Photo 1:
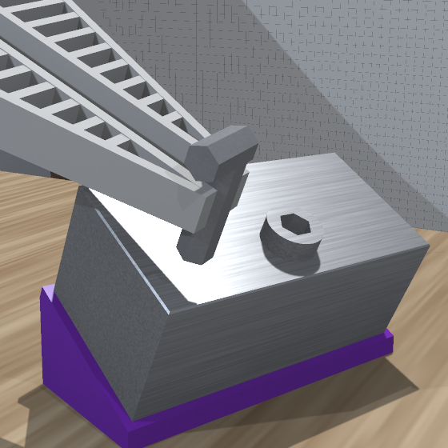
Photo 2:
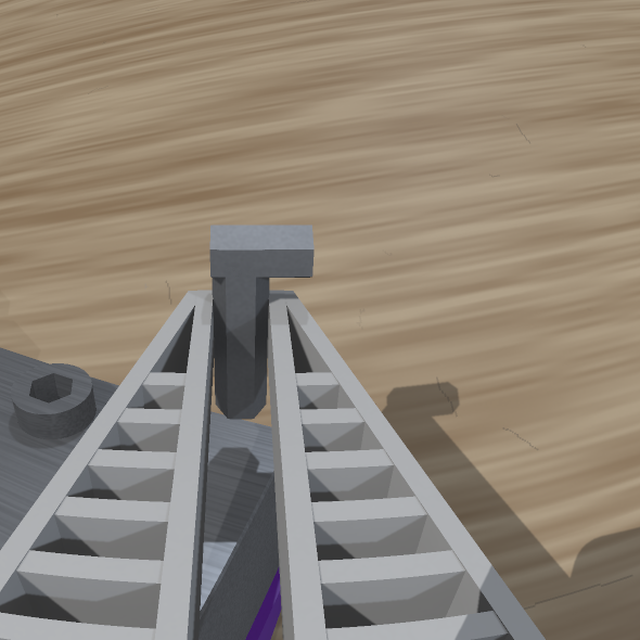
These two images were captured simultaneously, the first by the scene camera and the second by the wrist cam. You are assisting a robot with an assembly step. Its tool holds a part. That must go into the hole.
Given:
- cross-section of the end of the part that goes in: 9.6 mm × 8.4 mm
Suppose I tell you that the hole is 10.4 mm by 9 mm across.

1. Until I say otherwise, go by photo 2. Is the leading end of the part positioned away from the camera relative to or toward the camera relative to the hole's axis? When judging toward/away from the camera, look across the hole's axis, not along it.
Toward
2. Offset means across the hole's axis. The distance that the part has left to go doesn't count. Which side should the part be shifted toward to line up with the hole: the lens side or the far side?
the far side
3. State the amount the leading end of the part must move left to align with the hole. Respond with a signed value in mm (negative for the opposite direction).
+37.3
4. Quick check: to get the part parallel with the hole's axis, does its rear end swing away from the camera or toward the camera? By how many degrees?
0°
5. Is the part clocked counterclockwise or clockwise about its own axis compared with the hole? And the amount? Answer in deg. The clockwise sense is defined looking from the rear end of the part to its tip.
21° counterclockwise
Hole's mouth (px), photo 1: (295, 224)
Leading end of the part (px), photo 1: (194, 253)
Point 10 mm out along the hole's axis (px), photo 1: (306, 197)
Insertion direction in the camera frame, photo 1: [-0.33, 0.81, 0.49]
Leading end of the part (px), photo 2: (240, 406)
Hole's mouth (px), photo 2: (51, 387)
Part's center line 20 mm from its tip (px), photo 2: (240, 318)
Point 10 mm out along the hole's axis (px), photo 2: (43, 348)
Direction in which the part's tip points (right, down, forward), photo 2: [0.00, 0.92, 0.40]
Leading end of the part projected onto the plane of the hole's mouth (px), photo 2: (240, 420)
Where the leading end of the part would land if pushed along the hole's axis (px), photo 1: (190, 264)
